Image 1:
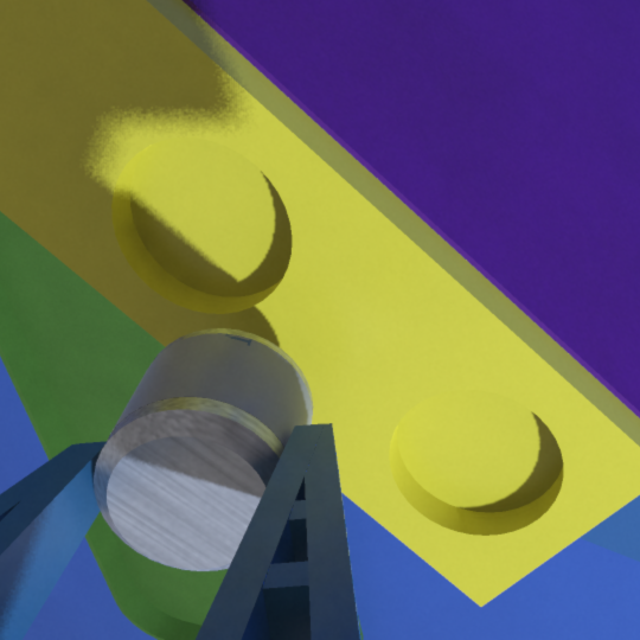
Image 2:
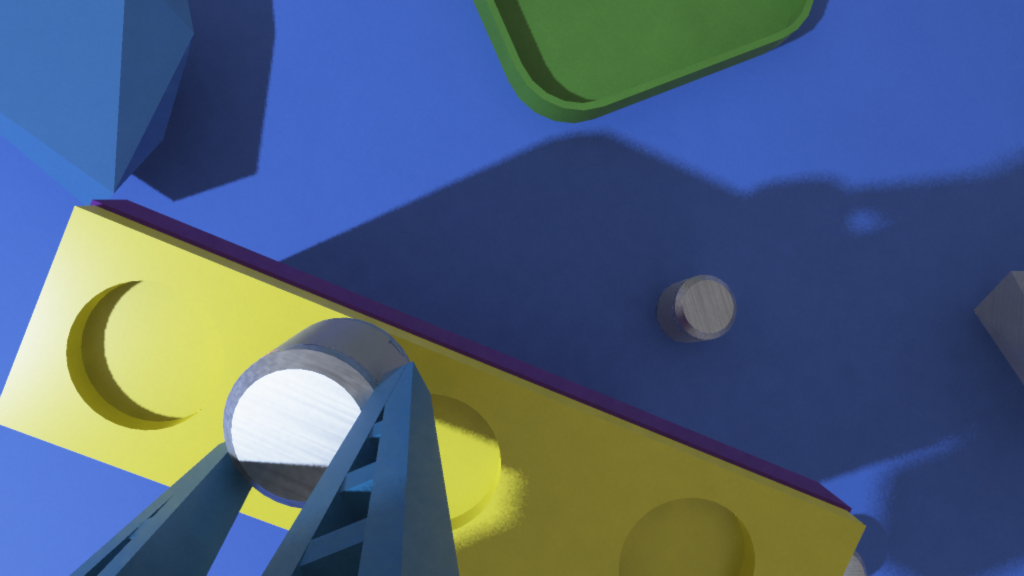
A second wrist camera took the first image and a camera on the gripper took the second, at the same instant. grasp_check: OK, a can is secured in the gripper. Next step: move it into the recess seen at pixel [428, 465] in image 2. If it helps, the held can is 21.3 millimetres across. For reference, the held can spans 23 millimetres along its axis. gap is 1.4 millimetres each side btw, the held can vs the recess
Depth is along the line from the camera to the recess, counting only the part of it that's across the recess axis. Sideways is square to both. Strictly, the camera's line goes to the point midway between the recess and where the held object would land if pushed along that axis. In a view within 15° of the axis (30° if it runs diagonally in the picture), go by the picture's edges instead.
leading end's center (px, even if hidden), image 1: (231, 395)
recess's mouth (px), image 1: (201, 229)
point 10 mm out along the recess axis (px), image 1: (168, 260)
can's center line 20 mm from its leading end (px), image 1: (194, 490)
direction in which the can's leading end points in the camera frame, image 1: [0.00, -0.42, 0.91]
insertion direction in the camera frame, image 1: [0.16, -0.43, 0.89]
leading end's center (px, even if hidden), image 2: (350, 383)
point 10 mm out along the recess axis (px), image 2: (426, 486)
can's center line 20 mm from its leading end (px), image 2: (306, 429)
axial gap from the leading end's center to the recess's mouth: 9 mm
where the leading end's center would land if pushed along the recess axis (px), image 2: (357, 371)
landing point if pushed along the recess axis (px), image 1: (255, 361)
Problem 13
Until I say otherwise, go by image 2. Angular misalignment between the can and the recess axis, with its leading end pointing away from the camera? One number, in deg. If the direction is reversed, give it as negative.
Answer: -6
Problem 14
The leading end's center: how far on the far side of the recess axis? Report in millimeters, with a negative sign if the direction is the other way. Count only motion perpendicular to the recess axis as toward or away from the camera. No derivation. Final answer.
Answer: -12
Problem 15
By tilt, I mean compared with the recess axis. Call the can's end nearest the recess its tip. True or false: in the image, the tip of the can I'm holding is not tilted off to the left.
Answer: True
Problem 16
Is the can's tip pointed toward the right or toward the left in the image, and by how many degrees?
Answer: Toward the right, 7°
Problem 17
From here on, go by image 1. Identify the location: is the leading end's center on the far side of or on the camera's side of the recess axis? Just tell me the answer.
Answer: far side
